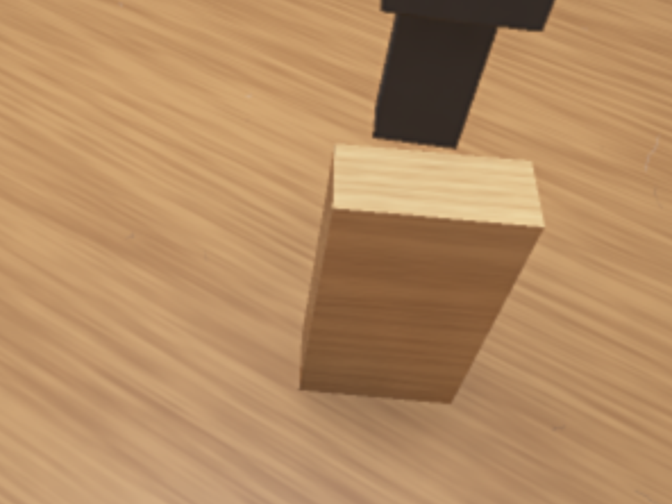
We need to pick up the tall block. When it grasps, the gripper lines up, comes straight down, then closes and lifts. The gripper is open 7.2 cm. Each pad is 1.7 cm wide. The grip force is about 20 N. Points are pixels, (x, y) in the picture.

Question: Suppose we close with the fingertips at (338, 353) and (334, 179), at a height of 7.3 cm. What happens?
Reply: It's held firmly, and lifts cleanly.
